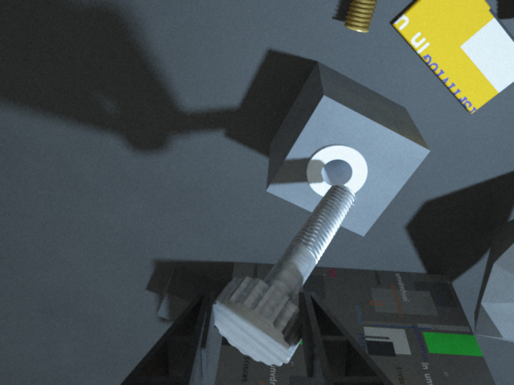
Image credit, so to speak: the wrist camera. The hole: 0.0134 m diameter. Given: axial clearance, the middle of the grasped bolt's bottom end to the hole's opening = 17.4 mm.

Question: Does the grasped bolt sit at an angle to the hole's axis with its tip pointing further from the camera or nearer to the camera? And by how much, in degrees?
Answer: Nearer, 4 degrees

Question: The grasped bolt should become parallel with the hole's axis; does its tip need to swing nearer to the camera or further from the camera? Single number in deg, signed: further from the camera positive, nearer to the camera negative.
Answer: 4

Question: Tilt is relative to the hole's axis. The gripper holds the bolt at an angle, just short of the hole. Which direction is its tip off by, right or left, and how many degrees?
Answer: Right, 29 degrees

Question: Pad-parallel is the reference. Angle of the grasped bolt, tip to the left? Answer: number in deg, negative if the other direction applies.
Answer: -30

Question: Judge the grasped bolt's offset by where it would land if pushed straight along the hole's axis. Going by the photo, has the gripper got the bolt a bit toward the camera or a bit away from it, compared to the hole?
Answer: A bit away from the camera, 1 mm.

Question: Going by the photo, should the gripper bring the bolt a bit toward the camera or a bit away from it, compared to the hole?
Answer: A bit toward the camera, 1 mm.

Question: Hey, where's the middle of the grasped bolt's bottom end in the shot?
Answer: x=342, y=195

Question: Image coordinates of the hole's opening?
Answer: x=336, y=173

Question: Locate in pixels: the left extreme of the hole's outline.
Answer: x=321, y=175

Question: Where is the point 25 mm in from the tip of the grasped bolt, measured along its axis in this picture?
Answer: x=315, y=234

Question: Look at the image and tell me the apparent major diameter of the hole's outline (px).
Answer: 31 px

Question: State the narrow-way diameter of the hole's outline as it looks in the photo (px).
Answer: 27 px

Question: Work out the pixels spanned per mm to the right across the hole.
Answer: 2.4

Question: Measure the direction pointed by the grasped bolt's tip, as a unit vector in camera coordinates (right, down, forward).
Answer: [0.51, -0.58, 0.64]

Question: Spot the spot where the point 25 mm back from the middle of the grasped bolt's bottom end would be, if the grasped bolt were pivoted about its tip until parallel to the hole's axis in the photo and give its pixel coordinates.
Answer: x=348, y=231

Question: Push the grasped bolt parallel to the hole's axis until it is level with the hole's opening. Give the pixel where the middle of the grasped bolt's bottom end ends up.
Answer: x=338, y=174
